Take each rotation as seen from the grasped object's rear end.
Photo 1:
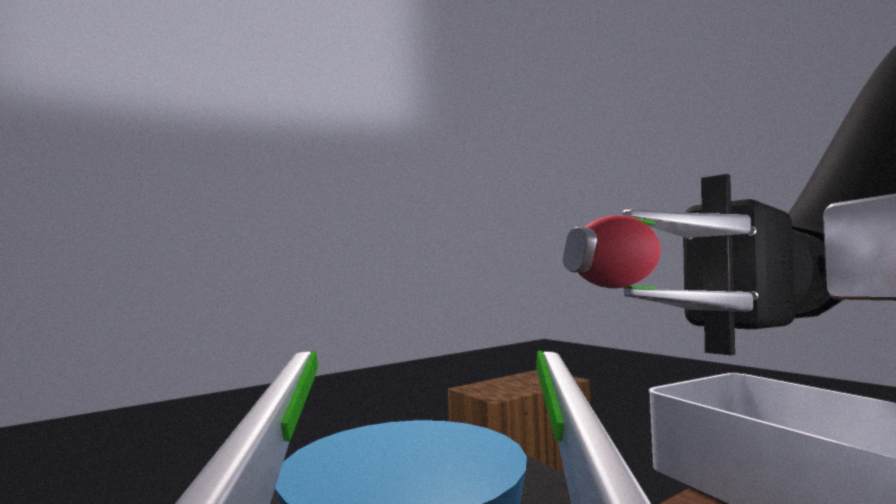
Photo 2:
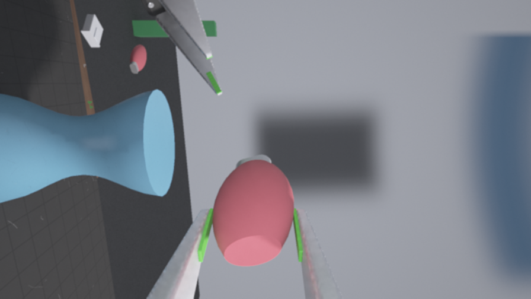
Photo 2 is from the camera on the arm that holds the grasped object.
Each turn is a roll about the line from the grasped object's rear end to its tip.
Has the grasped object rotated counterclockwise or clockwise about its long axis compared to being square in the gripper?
counterclockwise
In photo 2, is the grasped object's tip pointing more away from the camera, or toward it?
away
